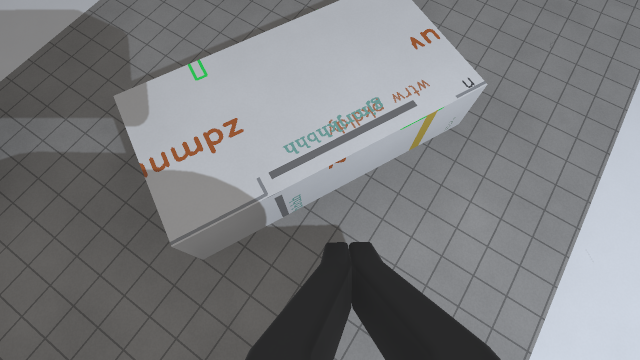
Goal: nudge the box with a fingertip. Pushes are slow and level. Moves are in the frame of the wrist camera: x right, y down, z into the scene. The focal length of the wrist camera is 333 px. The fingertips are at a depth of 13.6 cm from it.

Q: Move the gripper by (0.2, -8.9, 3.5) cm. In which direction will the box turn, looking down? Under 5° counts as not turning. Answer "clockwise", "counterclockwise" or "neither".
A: counterclockwise

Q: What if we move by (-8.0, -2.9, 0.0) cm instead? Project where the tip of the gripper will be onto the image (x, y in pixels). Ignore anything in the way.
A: (151, 194)

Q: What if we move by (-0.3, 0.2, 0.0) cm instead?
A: (340, 270)

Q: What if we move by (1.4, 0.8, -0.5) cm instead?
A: (385, 288)

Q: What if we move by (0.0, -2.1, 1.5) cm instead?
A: (345, 211)
